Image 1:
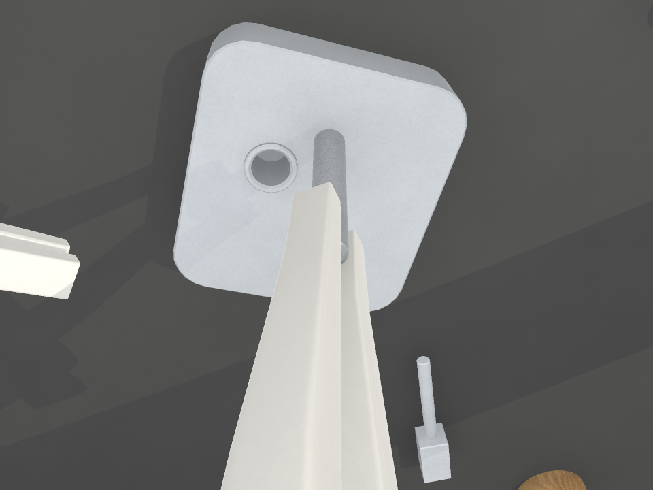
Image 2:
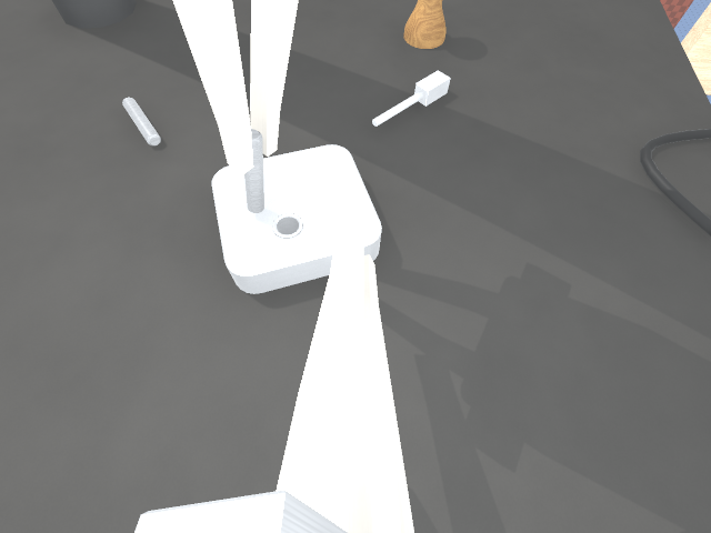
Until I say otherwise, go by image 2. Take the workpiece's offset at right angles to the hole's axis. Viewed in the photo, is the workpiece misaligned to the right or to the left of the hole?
Left
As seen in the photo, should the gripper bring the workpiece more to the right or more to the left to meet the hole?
It should bring it more to the right.
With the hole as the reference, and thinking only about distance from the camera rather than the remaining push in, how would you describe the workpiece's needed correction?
Closer to the camera
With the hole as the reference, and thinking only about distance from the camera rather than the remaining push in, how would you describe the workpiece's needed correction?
Closer to the camera
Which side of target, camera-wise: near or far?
Far.
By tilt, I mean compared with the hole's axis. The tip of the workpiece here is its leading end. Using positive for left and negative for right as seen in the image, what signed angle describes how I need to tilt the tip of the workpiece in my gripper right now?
-9.4°
